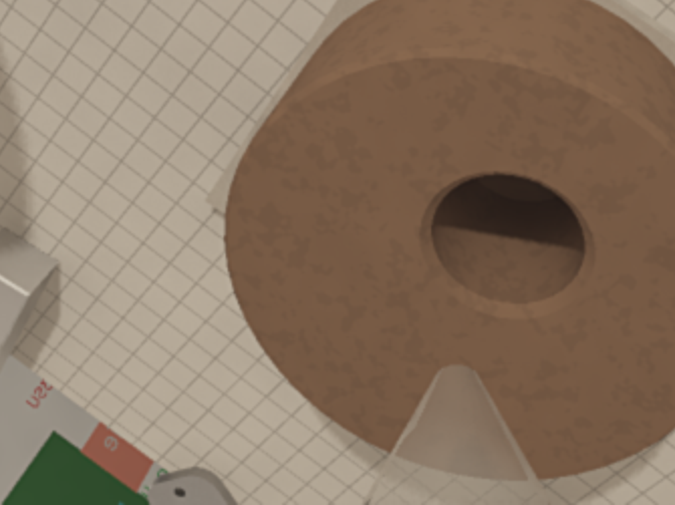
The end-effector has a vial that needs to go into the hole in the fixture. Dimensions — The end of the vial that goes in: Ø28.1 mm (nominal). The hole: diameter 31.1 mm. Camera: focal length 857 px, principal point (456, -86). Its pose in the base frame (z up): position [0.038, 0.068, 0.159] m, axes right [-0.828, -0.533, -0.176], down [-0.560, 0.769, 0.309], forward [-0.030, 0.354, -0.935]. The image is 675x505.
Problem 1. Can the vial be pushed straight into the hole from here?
No. Tilt the vial's back end 10° left, pivoting on its leading end. Shift the vial 3.7 mm right and 6.8 mm to the far side. Then slide it straight in.

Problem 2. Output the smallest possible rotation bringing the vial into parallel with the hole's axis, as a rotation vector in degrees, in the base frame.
[-5, 9, 0]

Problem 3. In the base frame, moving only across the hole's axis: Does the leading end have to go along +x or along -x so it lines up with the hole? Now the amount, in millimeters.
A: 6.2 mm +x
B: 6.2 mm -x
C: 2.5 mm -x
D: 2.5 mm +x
B

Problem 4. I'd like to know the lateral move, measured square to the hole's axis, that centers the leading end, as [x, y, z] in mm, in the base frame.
[-6.2, 4.7, 0.0]

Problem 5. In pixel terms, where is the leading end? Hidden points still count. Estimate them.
(456, 382)

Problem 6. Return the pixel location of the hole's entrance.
(505, 247)

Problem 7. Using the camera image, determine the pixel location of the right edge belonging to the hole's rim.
(583, 266)

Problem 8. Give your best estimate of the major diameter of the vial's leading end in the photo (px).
46 px

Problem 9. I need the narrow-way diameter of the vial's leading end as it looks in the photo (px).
35 px

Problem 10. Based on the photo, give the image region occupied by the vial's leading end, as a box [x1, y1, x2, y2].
[434, 364, 479, 399]

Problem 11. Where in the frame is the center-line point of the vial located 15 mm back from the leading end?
(456, 475)

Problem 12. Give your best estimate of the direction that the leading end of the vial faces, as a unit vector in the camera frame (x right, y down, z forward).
[0.00, -0.33, 0.95]

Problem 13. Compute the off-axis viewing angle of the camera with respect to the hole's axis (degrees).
40°

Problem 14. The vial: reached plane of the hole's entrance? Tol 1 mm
no

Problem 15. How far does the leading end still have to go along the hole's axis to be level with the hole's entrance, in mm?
40.1 mm

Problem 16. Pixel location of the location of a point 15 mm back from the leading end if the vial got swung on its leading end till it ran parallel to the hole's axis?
(437, 472)

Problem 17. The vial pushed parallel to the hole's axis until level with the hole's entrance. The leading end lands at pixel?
(492, 215)
